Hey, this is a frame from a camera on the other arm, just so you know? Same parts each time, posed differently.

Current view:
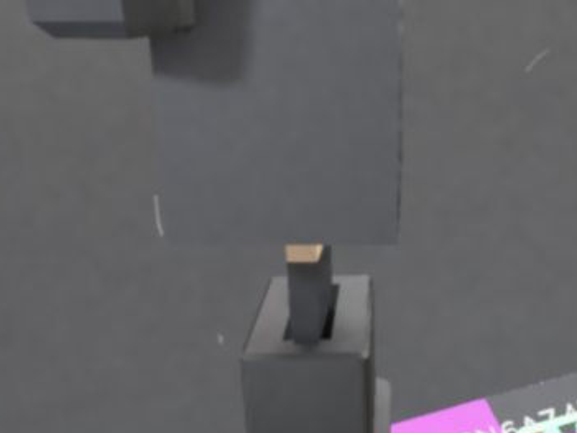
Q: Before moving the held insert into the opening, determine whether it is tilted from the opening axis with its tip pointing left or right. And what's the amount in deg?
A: 1° left

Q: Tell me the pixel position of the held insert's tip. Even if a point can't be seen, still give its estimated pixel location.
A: (313, 322)

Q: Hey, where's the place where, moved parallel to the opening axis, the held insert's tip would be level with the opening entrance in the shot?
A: (313, 326)

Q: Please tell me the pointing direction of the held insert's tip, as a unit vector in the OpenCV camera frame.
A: [0.01, 0.92, 0.39]

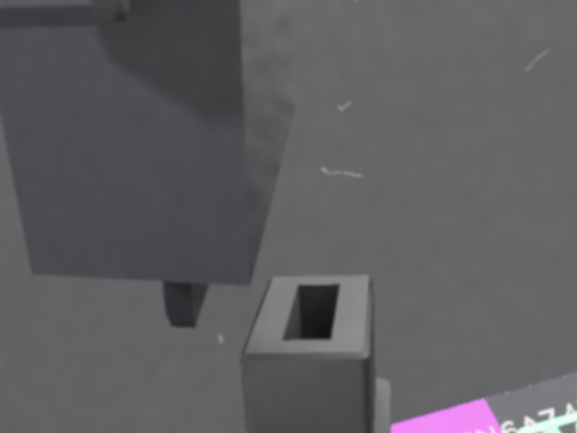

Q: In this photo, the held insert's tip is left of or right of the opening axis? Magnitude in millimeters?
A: 10 mm left

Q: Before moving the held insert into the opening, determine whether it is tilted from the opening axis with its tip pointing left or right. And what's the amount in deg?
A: 2° left

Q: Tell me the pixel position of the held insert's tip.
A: (194, 294)

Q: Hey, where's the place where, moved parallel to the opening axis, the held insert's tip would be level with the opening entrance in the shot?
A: (196, 311)

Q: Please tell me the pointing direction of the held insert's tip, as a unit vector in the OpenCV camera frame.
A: [-0.05, 0.80, 0.60]

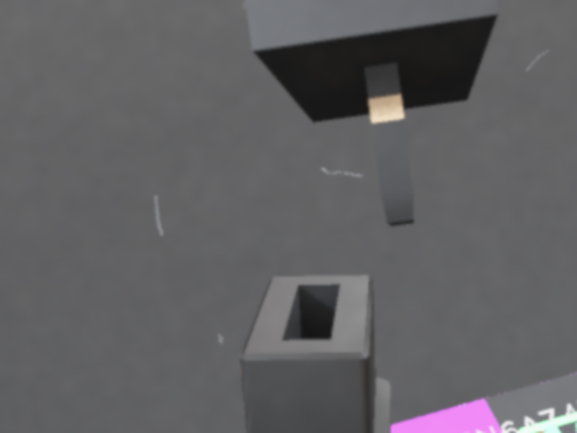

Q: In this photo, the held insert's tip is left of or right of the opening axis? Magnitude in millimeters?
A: 7 mm right

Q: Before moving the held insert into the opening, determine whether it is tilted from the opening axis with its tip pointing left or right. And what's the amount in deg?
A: 6° right

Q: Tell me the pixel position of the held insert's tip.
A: (401, 223)

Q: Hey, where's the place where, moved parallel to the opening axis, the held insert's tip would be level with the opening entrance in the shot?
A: (402, 334)

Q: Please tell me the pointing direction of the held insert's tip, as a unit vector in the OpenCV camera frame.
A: [0.13, 0.98, 0.15]

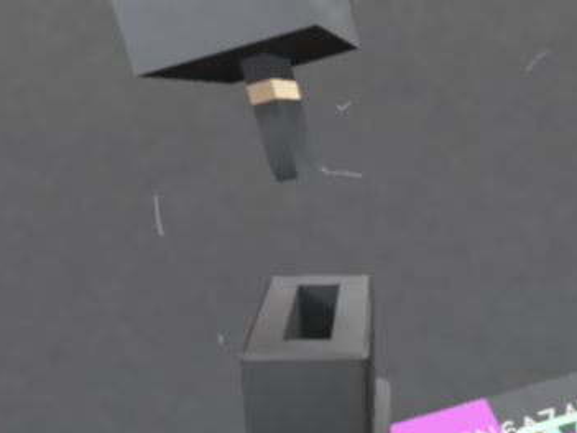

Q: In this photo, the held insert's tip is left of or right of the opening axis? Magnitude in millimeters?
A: 1 mm left

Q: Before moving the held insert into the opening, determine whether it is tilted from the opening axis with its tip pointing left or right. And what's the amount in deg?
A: 12° right

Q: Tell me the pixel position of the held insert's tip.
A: (297, 175)

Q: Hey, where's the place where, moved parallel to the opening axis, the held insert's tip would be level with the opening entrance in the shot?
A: (303, 271)

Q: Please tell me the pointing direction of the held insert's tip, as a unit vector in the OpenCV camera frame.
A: [0.25, 0.93, 0.27]

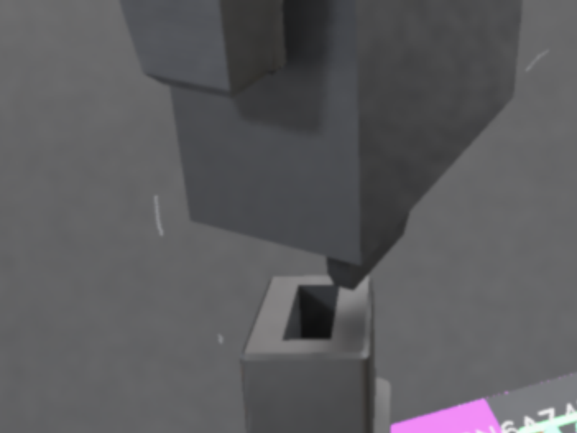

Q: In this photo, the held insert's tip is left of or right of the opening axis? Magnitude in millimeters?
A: 5 mm right

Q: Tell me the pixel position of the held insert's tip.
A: (370, 259)

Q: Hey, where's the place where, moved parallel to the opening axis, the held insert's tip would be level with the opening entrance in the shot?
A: (371, 286)

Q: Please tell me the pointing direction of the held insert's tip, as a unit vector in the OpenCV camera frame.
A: [0.00, 0.76, 0.65]

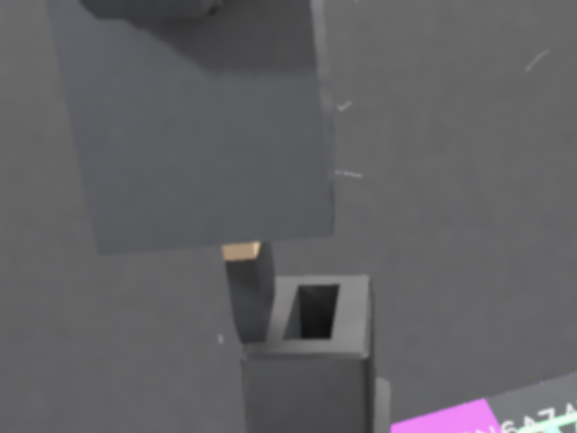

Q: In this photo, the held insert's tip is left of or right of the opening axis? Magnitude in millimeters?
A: 4 mm left

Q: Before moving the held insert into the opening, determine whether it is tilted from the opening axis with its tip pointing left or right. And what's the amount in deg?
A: 3° right

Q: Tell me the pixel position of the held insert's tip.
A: (259, 319)

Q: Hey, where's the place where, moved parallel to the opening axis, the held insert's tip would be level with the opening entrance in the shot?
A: (260, 333)

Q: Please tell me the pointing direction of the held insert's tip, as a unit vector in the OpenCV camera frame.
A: [0.08, 0.90, 0.42]

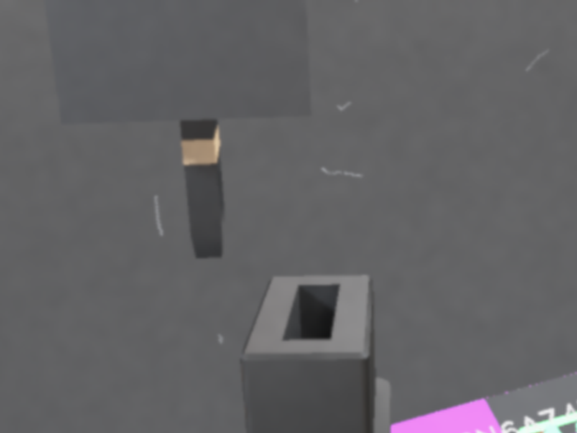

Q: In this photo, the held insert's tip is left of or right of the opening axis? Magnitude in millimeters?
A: 8 mm left

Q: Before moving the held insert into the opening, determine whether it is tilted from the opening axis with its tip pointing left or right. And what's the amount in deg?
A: 0°

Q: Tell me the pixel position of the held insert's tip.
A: (210, 243)

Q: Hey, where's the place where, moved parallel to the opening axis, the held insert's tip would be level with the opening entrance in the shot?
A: (219, 333)

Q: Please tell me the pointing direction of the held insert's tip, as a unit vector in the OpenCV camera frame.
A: [0.02, 0.93, 0.36]

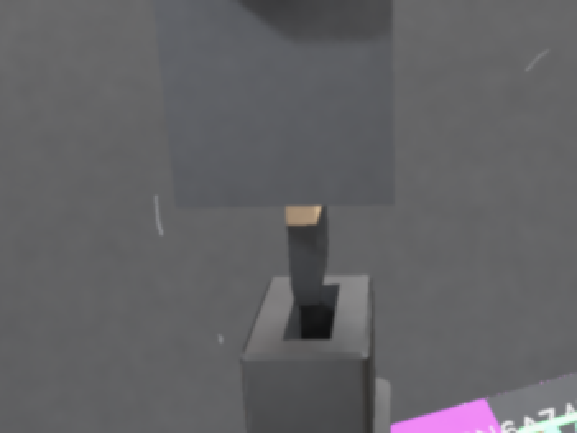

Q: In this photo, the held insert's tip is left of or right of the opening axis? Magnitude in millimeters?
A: 0 mm

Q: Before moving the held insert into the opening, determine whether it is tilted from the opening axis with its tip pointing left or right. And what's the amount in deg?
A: 0°

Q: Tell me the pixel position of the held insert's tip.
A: (312, 284)

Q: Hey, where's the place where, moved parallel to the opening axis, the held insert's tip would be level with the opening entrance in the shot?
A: (313, 310)

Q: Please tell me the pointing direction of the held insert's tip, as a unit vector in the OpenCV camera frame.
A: [0.02, 0.91, 0.42]
